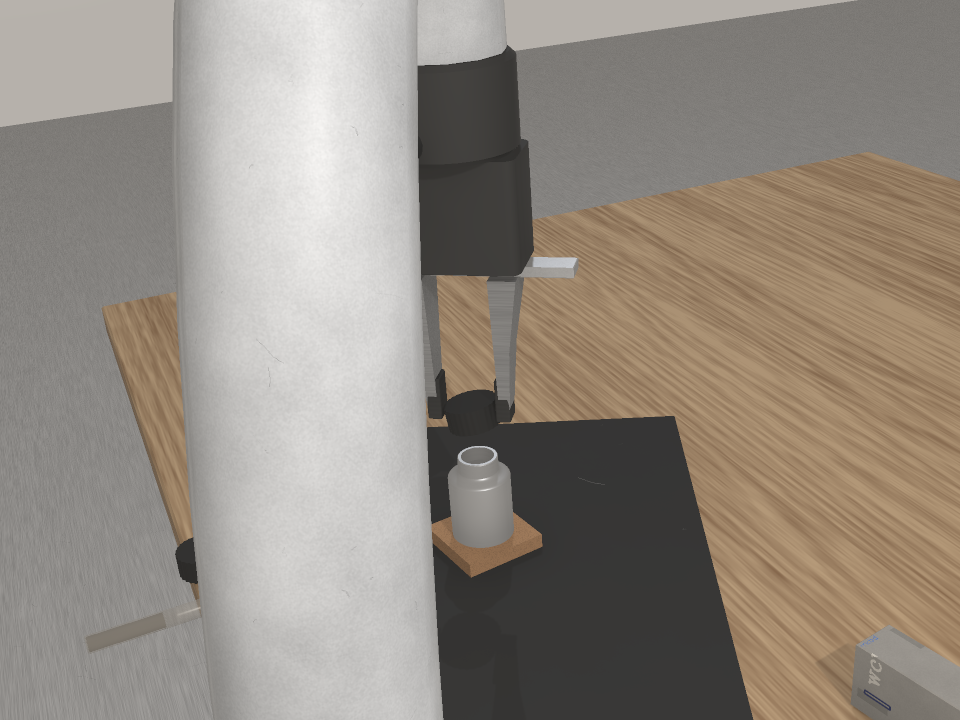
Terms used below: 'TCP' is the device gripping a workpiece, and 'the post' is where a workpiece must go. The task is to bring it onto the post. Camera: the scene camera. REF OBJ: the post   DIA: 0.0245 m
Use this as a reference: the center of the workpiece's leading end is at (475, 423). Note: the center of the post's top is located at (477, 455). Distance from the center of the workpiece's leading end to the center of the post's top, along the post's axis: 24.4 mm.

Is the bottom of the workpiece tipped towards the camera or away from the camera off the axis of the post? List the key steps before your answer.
Bottom at (475, 423)
10 mm back along its center line: (471, 408)
If it were straight, that would be at (474, 408)
The difference has a component of 0.5 px away from the camera
At about 0.79 px/mm, that's 0.5 / 0.79 = 0.6 mm
Its top leans asin(0.6 / 10) = 3° that way, so its bottom points towards the camera
=> Towards
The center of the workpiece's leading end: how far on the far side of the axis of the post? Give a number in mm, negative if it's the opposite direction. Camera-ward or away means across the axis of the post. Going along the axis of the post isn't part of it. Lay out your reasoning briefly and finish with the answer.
Bottom at (475, 423), post at (477, 455)
Gap along the axis ≈ 24.4 mm
Pushed straight on, it lands at (478, 459)
Its miss has a component of 4.1 px towards the camera
Scale that way ≈ 0.84 px/mm
Offset = 4.1 / 0.84 = 4.9 mm
=> -4.9
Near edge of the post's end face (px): (478, 465)
